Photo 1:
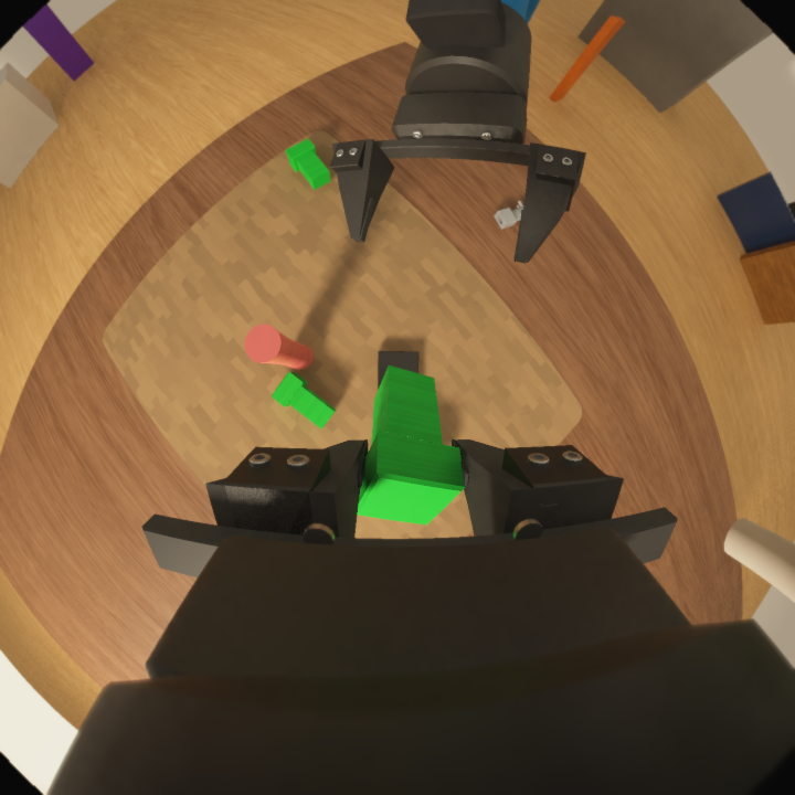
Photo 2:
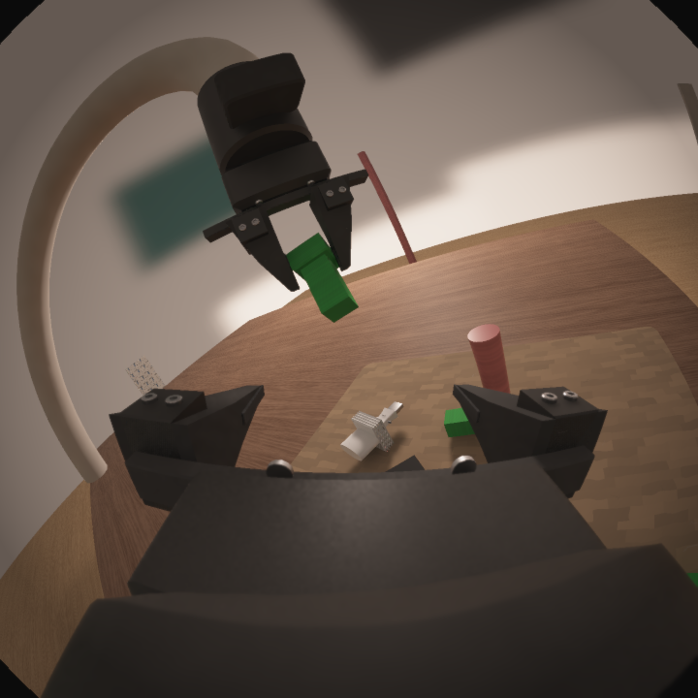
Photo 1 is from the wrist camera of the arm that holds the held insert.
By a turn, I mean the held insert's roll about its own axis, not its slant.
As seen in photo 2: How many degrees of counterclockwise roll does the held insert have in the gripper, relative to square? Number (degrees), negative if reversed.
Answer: 19
